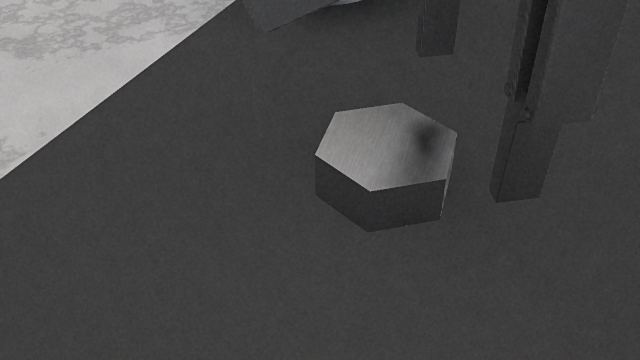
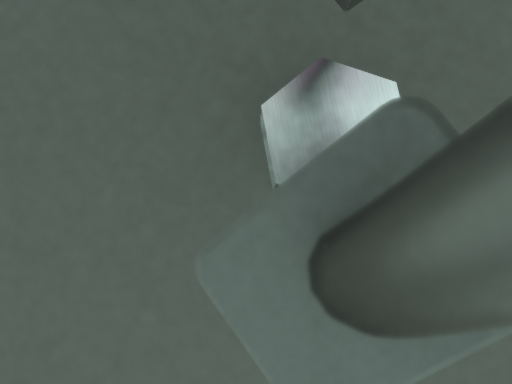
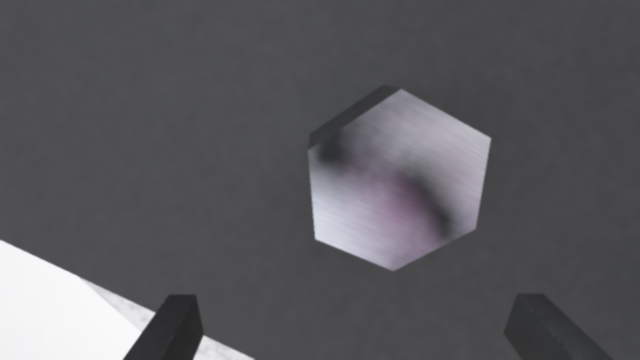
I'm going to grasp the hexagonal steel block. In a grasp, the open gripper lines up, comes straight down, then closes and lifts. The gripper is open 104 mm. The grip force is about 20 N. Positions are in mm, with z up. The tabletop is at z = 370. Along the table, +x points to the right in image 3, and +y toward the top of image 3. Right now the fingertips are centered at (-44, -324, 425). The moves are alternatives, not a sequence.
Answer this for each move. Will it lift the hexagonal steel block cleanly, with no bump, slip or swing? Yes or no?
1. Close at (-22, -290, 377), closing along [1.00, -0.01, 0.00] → Yes
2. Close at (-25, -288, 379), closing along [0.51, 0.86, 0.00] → Yes
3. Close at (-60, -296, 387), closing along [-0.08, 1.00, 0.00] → No
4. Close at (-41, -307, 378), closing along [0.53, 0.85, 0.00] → No
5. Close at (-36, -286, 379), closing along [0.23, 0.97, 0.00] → Yes
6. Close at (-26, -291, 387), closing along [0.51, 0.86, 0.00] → Yes
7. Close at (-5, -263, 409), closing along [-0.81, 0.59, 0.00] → No
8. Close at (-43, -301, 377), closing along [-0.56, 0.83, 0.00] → Yes
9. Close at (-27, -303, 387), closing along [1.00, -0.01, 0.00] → Yes
